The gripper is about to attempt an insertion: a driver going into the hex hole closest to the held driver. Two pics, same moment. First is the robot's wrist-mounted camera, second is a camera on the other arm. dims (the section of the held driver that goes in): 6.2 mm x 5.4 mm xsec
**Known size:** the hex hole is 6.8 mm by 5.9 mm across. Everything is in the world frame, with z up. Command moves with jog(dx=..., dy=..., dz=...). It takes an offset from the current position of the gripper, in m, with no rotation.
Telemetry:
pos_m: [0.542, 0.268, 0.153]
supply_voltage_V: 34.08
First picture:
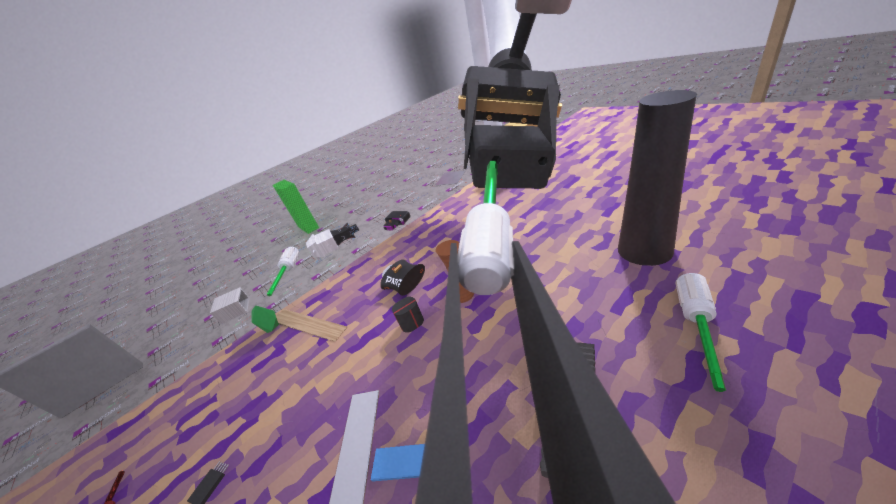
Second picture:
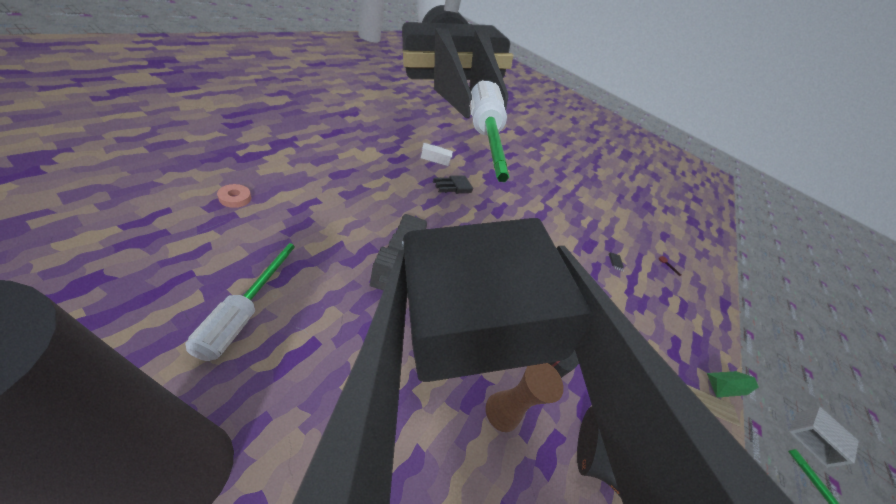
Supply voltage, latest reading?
34.08 V
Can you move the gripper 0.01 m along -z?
jog(dx=0.000, dy=0.000, dz=-0.010)
